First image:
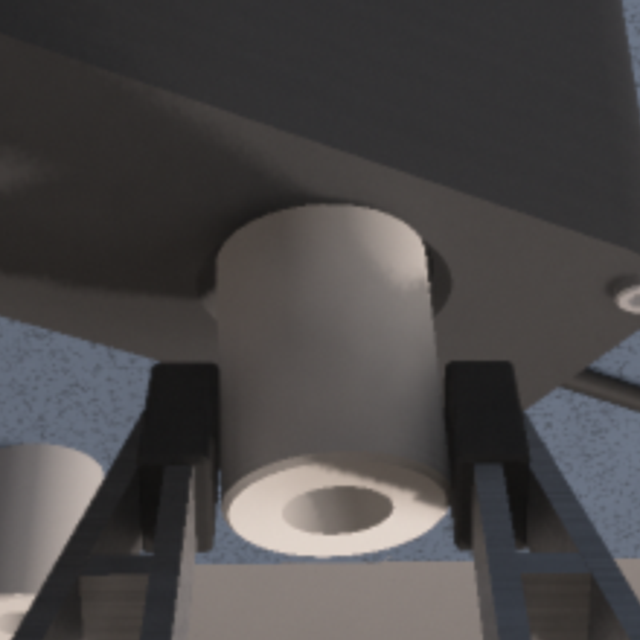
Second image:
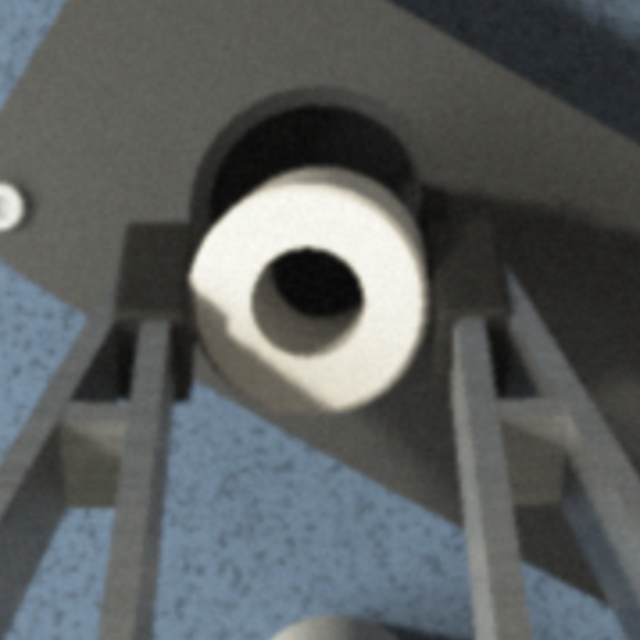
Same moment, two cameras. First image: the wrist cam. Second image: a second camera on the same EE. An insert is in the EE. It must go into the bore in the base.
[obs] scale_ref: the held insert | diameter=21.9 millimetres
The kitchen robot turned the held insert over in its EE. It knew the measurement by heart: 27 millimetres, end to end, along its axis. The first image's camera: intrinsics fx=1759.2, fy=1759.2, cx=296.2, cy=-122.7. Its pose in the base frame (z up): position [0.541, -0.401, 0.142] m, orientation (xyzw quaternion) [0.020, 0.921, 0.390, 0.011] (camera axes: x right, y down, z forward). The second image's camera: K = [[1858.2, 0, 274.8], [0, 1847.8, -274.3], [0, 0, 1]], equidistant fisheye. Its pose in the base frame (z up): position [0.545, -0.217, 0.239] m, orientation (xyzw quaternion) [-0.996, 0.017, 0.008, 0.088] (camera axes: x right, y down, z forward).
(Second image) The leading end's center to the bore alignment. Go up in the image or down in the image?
up
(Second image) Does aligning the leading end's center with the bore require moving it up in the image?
yes
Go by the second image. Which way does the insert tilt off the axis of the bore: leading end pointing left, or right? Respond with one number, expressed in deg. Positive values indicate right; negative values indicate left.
3
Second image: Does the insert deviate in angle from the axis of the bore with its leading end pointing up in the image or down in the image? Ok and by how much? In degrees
0°
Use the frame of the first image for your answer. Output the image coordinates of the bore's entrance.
(323, 286)
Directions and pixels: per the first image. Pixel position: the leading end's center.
(320, 262)
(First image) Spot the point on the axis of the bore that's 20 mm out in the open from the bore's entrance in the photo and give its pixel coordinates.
(325, 463)
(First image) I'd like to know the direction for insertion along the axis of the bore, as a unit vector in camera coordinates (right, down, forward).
[0.00, -0.72, 0.70]
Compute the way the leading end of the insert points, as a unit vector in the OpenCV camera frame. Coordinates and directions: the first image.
[-0.05, -0.72, 0.69]
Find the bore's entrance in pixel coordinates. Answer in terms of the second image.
(318, 214)
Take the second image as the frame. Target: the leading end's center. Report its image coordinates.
(322, 270)
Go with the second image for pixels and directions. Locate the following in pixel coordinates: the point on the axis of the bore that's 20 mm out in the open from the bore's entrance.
(319, 232)
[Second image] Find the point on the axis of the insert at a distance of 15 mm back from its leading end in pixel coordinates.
(314, 286)
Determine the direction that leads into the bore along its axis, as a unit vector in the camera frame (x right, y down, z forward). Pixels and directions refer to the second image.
[0.02, 0.18, 0.98]
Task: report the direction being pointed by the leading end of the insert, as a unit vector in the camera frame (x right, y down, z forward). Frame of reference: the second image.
[0.07, 0.18, 0.98]
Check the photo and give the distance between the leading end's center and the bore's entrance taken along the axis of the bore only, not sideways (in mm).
1
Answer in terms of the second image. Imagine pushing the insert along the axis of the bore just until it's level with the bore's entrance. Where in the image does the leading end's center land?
(321, 269)
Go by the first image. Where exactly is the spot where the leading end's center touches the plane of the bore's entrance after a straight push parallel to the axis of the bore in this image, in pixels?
(320, 256)
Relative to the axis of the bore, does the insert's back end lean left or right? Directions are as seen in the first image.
right
